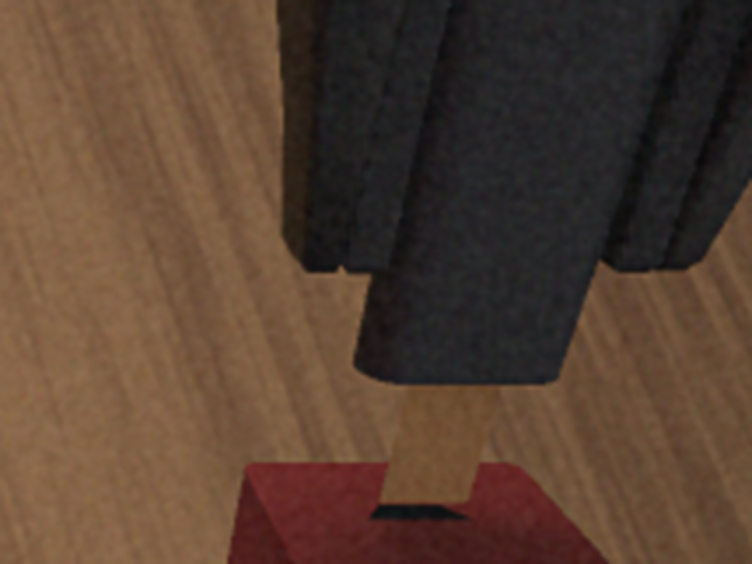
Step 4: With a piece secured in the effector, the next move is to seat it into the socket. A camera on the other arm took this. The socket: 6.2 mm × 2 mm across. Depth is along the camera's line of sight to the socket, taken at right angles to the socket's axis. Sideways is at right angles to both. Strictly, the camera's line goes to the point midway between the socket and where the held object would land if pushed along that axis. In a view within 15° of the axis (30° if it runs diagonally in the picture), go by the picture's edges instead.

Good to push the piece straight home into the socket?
Yes. It's lined up and straight, so guide it straight in.
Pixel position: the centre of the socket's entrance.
(414, 512)
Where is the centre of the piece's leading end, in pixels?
(419, 497)
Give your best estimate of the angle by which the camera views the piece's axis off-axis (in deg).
65°
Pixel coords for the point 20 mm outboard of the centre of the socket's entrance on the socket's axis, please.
(510, 162)
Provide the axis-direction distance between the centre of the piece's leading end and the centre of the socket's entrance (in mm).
1.0 mm
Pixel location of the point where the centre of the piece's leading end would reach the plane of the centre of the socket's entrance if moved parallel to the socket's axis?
(414, 512)
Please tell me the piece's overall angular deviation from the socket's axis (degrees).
0°
